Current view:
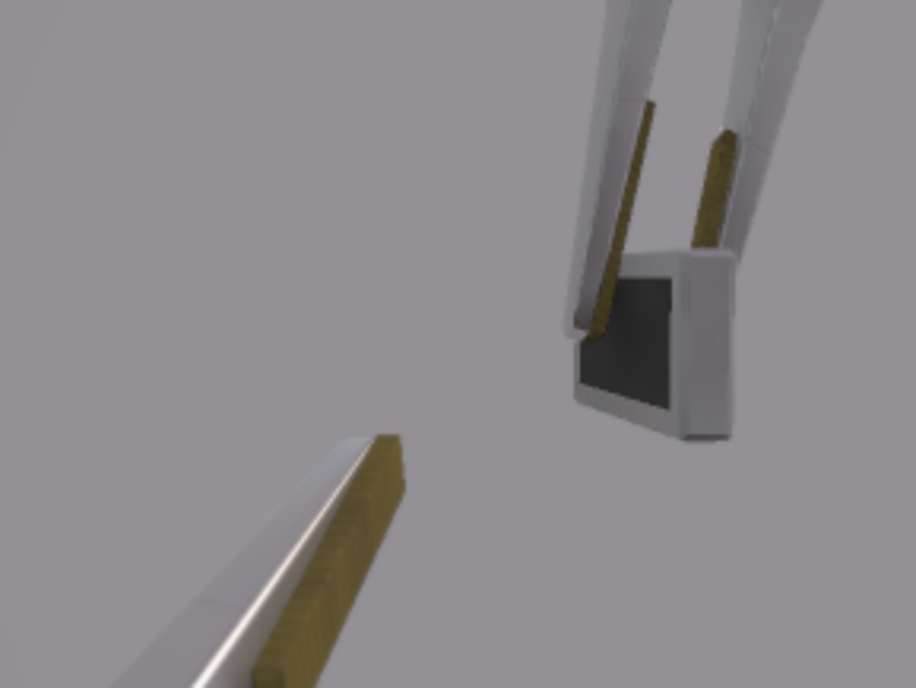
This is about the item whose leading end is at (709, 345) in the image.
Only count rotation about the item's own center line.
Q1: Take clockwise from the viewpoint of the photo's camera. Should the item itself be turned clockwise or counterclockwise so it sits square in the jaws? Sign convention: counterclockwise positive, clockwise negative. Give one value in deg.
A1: -17
